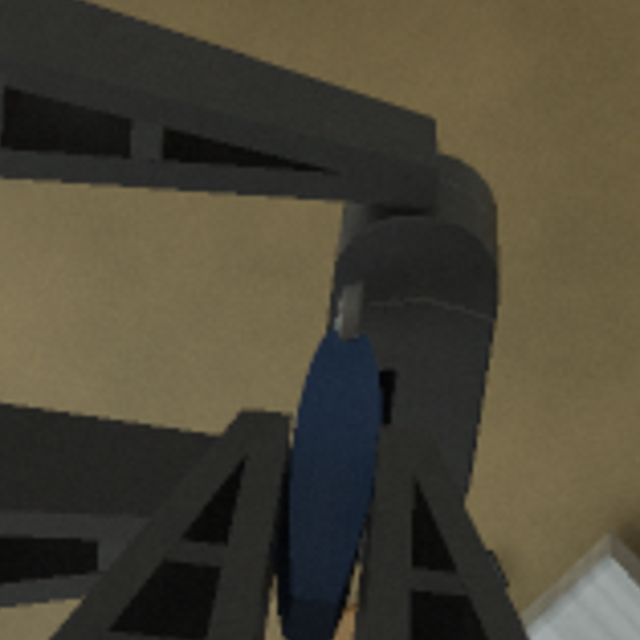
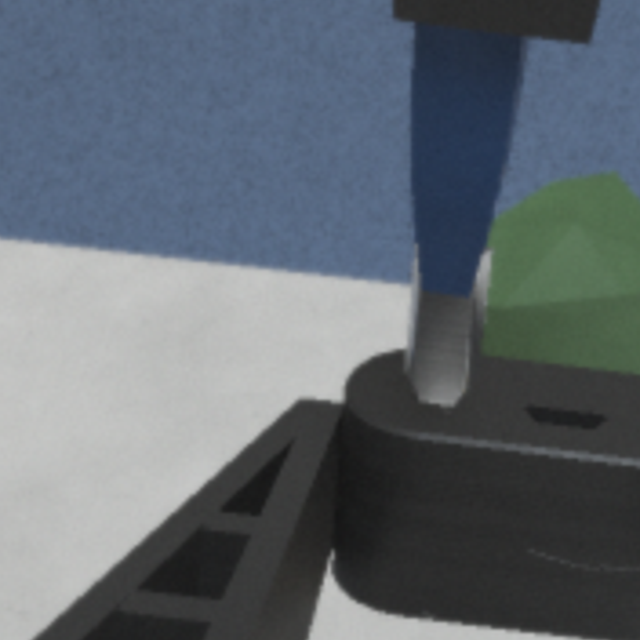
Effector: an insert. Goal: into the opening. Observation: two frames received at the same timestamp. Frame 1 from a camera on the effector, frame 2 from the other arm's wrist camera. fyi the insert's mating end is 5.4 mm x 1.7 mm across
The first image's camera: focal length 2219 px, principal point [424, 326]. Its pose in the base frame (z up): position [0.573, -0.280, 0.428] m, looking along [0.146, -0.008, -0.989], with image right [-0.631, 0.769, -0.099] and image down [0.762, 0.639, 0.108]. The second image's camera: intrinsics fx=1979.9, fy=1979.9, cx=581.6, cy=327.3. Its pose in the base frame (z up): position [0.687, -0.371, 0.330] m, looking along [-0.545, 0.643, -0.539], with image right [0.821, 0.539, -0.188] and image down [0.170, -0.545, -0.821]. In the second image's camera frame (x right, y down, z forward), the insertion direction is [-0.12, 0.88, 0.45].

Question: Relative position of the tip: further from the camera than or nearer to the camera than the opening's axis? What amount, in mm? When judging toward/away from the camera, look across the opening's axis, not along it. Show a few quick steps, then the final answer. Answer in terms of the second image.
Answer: The second image: tip at [437, 400], opening at [565, 418]
The first image: tip at [350, 302], opening at [379, 399]
Let g be the gap along the axis, d the offset away from the second image's camera, and s the offset to the right in the second image
s ≈ -9.4 mm
In the second image it looks 0.1 mm out along the axis: 0.87 g + 0.49 d + 0.02 s = 0.1
In the first image it looks -3.0 mm across the axis (right is positive): 1.0 d - 0.02 s = -3.0
Solving: g = 2.1 mm, d = -3.2 mm
Answer: 3.2 mm nearer
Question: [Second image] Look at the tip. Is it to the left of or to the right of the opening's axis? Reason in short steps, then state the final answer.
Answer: Tip at [437, 400], opening at [565, 418]
Gap along the axis ≈ 2.1 mm
Pushed straight in, it lands at [435, 424]
Its miss has a component of 128.8 px to the left
Scale that way ≈ 13.63 px/mm
Offset = 128.8 / 13.63 = 9.4 mm
Answer: Left
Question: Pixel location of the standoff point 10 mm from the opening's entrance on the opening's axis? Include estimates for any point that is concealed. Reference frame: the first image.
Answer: [374, 455]
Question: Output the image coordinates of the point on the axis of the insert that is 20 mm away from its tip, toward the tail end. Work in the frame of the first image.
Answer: [336, 413]
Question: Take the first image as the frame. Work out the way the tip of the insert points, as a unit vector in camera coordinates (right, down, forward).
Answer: [0.02, -0.41, 0.91]
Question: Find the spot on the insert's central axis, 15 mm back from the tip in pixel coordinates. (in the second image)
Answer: [456, 210]
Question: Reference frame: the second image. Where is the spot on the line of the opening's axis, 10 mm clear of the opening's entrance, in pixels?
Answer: [581, 297]
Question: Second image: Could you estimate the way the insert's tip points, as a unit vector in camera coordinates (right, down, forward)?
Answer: [-0.12, 0.88, 0.45]
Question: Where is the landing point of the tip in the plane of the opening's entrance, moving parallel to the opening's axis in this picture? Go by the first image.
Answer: [351, 292]
